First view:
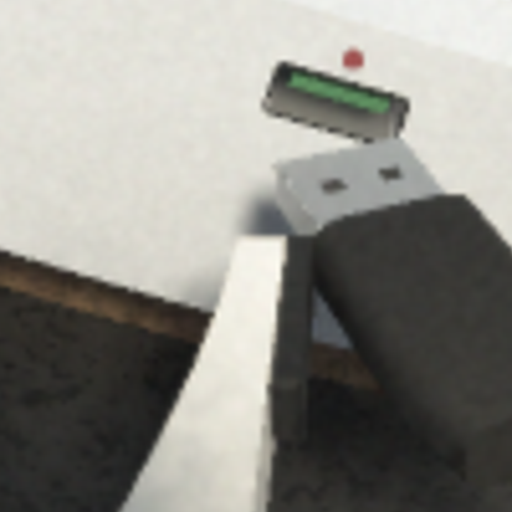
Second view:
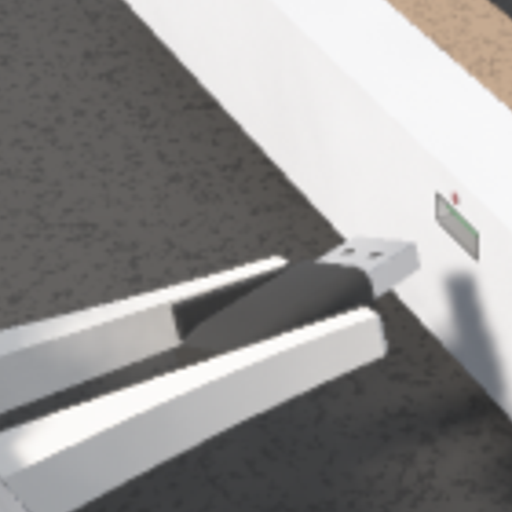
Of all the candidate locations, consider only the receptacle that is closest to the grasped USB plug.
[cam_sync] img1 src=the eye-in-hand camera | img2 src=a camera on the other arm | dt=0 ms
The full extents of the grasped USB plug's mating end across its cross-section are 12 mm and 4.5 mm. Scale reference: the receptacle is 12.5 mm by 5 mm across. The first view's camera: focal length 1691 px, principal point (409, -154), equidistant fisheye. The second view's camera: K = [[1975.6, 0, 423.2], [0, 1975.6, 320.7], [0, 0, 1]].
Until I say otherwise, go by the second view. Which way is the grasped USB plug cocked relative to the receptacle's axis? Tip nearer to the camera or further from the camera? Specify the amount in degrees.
21 degrees further
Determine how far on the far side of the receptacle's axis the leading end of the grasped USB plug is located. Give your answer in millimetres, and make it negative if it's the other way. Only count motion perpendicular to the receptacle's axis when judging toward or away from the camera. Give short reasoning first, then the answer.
The second view: tip at (389, 251), receptacle at (457, 226)
The first view: tip at (338, 169), receptacle at (336, 105)
Let g be the gap along the axis, d the offset away from the second view's camera, and s the offset downward in the second view
s ≈ 0.1 mm
In the second view it looks 10.9 mm out along the axis: 0.92 g + 0.4 d = 10.9
In the first view it looks 0.7 mm across the axis (right is positive): -0.89 d + 0.45 s = 0.7
Solving: g = 12.2 mm, d = -0.7 mm
So: -0.7
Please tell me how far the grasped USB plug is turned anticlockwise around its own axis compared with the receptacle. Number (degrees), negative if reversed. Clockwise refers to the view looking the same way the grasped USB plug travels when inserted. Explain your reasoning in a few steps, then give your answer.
Across its tip, its midline runs from (385, 237) to (392, 265)
Matched to the receptacle, that would run from (389, 239) to (388, 264)
So it's rolled about 18° anticlockwise
So: 18
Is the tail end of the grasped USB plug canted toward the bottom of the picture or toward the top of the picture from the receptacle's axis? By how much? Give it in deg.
10 degrees down
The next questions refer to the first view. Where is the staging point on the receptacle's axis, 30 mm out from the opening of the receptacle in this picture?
(321, 283)
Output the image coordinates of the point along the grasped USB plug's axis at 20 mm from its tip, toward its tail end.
(430, 292)
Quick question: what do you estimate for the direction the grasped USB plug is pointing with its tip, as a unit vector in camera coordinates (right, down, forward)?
[-0.39, -0.33, 0.86]
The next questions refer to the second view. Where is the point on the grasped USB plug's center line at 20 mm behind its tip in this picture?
(301, 307)
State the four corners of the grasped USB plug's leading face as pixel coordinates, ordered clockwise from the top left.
(356, 234), (416, 241), (422, 268), (362, 261)
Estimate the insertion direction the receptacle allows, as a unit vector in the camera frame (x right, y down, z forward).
[0.87, -0.33, 0.37]
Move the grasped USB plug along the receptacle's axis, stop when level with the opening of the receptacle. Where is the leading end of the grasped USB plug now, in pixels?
(459, 226)
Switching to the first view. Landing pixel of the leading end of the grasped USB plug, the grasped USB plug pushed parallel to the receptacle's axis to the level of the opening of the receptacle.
(343, 104)
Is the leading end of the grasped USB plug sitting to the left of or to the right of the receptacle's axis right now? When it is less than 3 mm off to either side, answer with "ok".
ok
